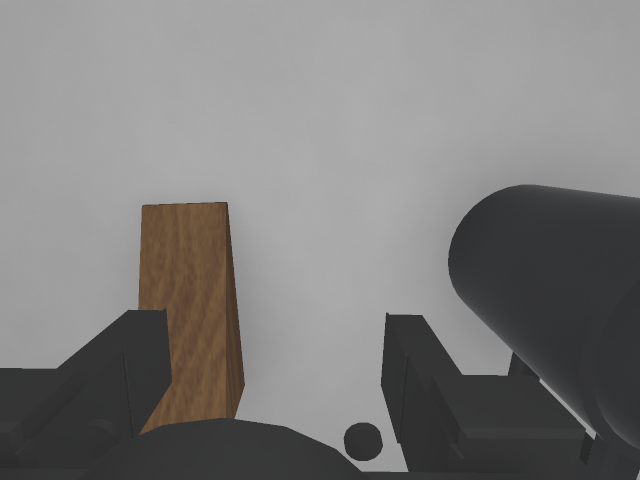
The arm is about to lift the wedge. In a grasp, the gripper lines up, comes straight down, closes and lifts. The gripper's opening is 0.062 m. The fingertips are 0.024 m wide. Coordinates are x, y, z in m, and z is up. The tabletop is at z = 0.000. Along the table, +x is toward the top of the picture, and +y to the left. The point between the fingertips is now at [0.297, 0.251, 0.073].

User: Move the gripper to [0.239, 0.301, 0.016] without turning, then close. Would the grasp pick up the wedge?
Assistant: Yes.
